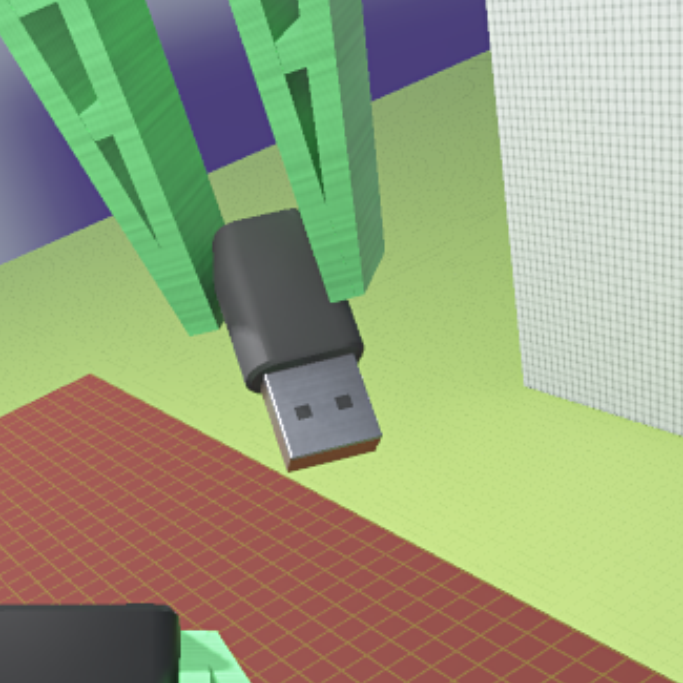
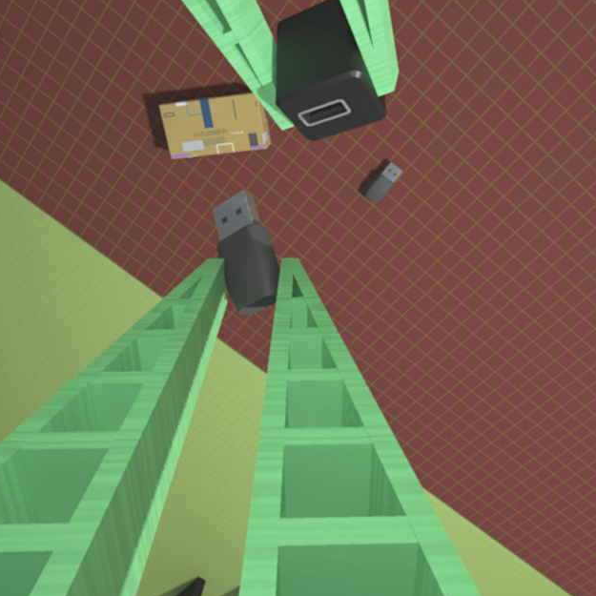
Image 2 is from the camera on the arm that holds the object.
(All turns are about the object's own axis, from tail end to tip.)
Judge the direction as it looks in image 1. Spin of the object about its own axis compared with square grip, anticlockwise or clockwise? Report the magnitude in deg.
32° clockwise
